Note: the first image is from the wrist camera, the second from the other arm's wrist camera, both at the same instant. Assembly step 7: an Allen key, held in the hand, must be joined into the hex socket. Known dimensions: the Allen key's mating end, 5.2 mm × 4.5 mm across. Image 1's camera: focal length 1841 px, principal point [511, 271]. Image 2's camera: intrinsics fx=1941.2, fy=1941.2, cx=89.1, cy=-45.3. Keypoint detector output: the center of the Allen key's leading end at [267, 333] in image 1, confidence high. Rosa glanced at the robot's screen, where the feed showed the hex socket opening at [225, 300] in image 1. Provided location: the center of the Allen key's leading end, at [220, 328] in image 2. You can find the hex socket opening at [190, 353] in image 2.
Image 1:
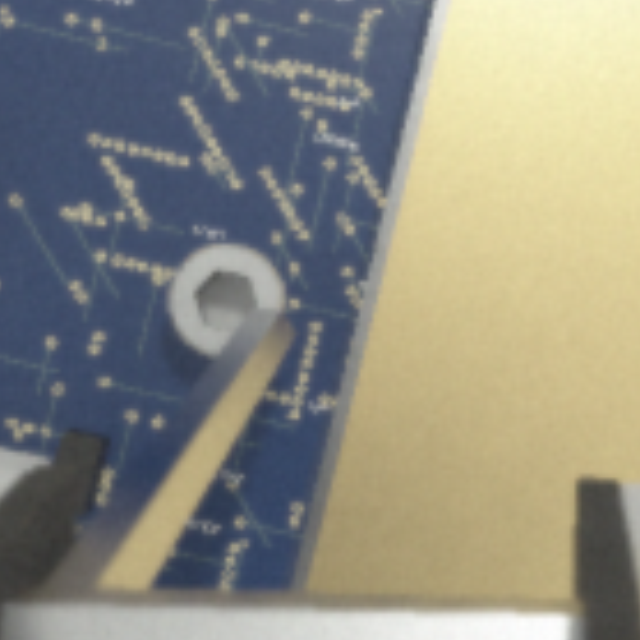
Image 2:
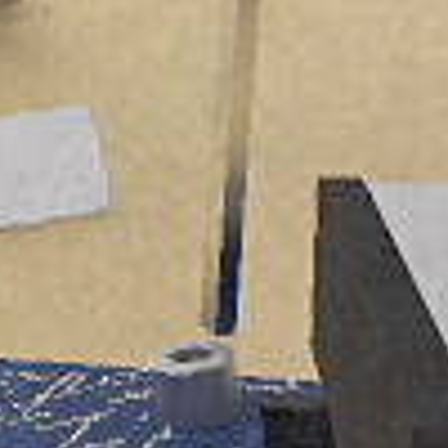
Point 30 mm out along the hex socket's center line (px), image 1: [197, 285]
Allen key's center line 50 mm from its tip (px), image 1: [156, 499]
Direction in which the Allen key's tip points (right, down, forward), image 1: [0.01, -0.17, 0.98]
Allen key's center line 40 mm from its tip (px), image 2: [241, 18]
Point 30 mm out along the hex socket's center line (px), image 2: [154, 113]
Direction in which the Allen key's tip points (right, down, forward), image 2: [-0.04, 0.95, 0.30]
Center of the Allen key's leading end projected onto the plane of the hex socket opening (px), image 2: [222, 341]
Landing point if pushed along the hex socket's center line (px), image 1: [268, 333]
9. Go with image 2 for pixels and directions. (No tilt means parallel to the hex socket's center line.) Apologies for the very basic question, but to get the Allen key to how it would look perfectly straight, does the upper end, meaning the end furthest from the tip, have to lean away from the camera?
Yes
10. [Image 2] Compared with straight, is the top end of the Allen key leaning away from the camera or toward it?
Toward
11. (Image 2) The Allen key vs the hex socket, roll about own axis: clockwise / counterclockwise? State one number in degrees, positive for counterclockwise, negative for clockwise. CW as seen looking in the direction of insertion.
13
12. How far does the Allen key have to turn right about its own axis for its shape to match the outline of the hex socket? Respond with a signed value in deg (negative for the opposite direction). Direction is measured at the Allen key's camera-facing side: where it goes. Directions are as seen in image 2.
-13
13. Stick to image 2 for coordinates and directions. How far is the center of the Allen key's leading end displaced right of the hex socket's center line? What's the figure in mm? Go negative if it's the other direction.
3.9
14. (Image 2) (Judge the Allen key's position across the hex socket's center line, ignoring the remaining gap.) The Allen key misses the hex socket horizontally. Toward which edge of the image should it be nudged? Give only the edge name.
left
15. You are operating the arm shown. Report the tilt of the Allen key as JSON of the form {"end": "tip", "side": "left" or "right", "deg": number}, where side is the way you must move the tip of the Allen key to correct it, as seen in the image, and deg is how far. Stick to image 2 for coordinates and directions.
{"end": "tip", "side": "right", "deg": 11}
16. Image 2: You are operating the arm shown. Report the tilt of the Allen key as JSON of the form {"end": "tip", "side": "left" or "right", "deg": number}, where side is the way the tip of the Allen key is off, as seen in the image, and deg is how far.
{"end": "tip", "side": "left", "deg": 11}
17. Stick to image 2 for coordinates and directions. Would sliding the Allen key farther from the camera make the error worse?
Yes
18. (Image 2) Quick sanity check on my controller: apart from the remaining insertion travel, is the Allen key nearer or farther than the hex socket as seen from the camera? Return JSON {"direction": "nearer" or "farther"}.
{"direction": "farther"}
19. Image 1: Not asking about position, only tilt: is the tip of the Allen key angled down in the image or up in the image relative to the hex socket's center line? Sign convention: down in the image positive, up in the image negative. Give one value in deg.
-13
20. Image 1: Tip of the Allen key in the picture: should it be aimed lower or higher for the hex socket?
lower
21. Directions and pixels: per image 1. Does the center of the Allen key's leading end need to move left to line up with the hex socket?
Yes
